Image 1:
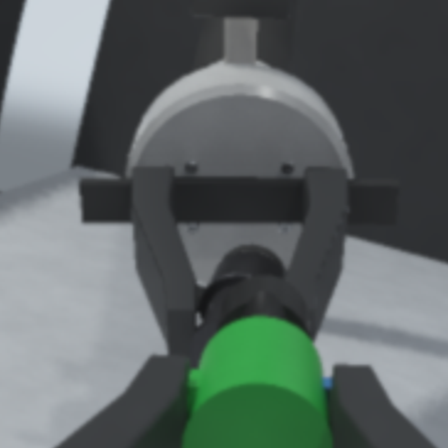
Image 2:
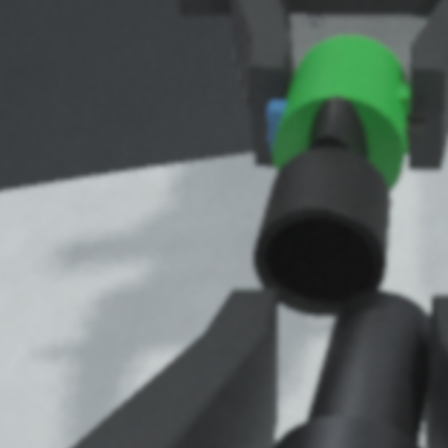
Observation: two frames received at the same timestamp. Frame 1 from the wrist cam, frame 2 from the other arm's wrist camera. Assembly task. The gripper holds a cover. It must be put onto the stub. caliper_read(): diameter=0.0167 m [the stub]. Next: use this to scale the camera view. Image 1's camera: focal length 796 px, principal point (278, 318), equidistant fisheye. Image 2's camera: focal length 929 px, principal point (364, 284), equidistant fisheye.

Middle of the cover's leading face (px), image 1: (264, 316)
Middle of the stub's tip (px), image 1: (221, 353)
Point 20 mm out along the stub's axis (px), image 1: (208, 385)
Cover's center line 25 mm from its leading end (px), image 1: (262, 354)
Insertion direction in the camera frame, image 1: [0.09, -0.34, 0.94]
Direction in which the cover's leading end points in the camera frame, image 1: [0.00, -0.34, 0.94]
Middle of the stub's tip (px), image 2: (383, 331)
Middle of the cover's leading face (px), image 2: (319, 265)
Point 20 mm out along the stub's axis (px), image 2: (398, 262)
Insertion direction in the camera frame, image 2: [-0.15, 0.58, -0.80]
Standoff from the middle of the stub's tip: 1.0 mm
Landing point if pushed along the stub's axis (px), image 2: (318, 269)
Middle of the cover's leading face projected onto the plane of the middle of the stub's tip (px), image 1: (264, 314)
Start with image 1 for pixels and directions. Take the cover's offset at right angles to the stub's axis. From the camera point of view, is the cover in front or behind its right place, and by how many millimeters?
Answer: In front, 13.8 mm
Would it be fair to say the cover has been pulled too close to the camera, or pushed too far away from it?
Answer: pulled
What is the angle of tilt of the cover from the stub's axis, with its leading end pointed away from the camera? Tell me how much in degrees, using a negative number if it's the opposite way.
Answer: 2
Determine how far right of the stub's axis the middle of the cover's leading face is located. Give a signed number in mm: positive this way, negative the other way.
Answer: 6.9
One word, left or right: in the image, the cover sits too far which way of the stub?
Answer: right
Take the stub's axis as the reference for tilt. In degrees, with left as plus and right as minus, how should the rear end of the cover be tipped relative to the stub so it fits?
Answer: +5°
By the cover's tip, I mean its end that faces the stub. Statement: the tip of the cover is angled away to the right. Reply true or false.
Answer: false
